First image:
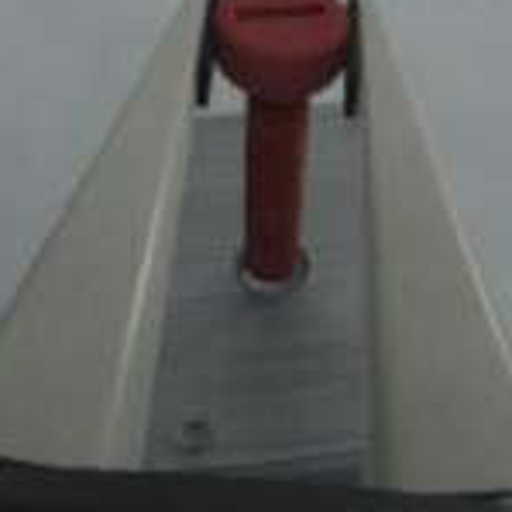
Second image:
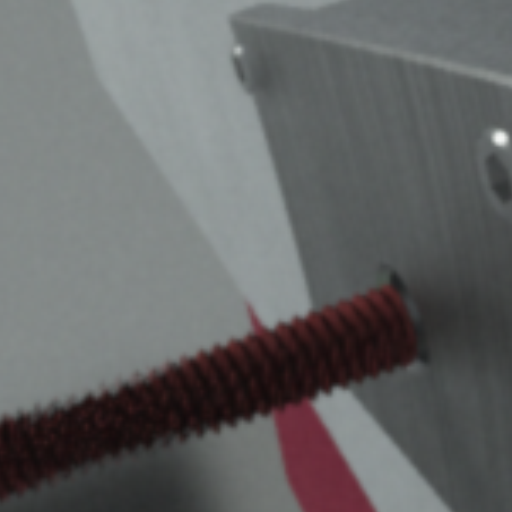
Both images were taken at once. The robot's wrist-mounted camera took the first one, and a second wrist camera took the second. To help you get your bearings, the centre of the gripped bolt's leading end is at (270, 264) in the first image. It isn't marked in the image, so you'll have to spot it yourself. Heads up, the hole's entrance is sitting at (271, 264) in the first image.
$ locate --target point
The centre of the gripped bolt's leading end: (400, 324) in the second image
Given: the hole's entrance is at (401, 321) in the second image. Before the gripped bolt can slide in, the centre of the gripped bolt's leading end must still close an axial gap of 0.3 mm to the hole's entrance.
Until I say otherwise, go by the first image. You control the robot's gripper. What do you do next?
It's lined up and straight, so slide it straight in.
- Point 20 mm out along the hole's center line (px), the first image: (269, 185)
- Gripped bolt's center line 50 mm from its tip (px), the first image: (281, 30)
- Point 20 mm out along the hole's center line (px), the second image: (199, 398)
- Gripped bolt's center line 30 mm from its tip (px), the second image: (88, 431)
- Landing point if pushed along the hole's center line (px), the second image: (402, 323)
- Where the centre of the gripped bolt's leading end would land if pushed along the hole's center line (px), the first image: (270, 265)
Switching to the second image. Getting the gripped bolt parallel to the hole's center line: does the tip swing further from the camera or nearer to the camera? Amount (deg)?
Nearer, 1°
